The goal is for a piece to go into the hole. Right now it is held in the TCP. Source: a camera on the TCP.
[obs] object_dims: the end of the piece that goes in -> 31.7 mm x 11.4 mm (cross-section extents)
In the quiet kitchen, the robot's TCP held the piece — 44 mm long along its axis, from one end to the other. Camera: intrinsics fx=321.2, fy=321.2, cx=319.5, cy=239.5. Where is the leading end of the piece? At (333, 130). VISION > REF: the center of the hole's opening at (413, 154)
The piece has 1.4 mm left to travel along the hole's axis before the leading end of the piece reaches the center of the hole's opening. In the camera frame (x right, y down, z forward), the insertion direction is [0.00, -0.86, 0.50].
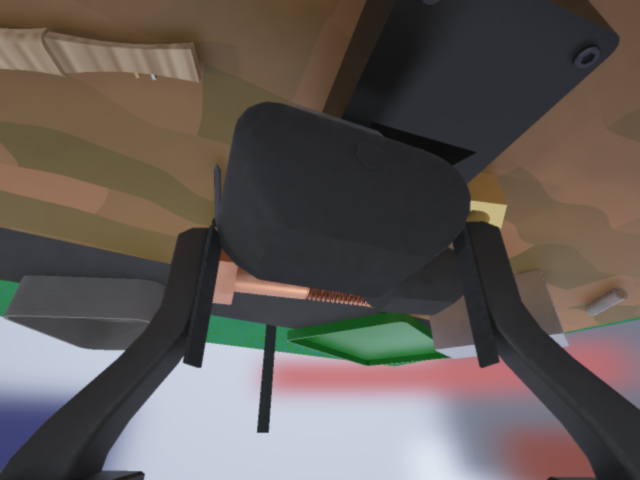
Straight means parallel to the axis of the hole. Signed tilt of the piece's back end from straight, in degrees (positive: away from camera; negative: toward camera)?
-2°
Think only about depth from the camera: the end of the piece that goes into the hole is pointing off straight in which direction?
Away from the camera
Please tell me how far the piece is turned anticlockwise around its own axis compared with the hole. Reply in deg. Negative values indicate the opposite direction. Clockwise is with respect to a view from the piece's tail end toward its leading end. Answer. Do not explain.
-2
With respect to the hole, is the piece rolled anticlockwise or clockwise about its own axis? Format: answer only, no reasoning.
clockwise
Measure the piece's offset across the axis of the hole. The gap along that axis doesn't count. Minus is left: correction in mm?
22.2 mm
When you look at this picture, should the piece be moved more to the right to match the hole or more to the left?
right
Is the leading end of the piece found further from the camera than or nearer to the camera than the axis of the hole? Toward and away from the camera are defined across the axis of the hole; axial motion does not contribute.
nearer
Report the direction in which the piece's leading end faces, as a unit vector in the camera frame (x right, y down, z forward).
[0.00, -0.84, 0.54]
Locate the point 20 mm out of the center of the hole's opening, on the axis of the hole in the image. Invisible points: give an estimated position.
(423, 206)
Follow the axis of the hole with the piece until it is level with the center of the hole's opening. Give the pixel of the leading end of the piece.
(333, 127)
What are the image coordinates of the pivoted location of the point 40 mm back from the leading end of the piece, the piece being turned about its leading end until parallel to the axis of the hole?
(336, 257)
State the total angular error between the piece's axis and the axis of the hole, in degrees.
2°
